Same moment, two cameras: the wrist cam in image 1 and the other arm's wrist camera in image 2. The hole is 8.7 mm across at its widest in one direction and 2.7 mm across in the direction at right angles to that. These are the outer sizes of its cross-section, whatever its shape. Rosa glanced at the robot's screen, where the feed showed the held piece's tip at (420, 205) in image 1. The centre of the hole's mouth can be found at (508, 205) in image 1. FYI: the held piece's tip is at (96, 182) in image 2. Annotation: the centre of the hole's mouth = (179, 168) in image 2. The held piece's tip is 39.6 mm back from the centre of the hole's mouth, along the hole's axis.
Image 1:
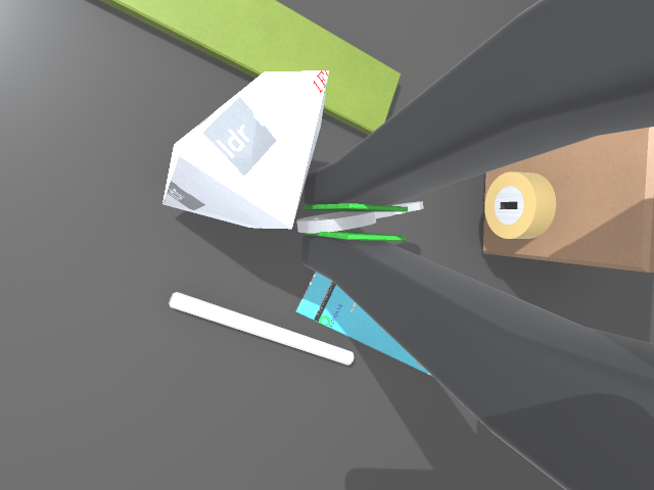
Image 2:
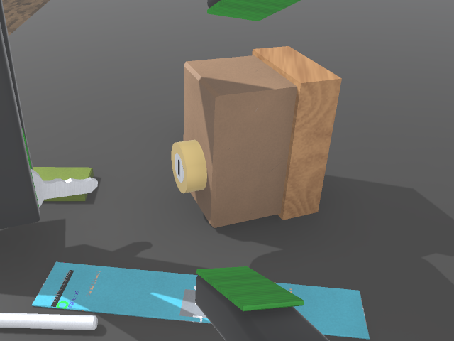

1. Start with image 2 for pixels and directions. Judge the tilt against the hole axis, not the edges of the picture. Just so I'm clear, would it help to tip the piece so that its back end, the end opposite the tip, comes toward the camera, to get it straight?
No

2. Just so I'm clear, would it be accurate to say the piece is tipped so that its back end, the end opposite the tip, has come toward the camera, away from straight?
Yes
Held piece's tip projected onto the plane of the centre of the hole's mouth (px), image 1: (508, 207)

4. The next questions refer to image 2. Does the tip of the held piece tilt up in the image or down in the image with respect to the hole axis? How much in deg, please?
Down, 2°

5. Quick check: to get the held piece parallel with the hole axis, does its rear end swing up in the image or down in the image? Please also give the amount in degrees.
Down, 2°
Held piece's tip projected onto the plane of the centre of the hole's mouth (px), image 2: (179, 168)
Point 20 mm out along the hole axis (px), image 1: (466, 204)
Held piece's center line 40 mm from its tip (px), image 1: (321, 223)
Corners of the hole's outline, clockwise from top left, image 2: (178, 159), (179, 161), (179, 177), (178, 174)
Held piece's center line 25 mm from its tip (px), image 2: (40, 190)
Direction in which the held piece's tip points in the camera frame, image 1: [0.84, -0.18, 0.52]

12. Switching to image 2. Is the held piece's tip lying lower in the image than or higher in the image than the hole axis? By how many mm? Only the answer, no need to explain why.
Lower, 0.3 mm
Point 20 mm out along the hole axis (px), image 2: (138, 174)
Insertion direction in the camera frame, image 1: [0.92, -0.01, 0.40]

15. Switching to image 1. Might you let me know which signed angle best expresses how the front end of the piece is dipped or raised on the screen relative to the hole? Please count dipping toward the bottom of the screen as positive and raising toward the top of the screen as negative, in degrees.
-9°

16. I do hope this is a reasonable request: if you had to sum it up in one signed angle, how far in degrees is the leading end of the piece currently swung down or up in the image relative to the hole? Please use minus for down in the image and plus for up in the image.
+9°
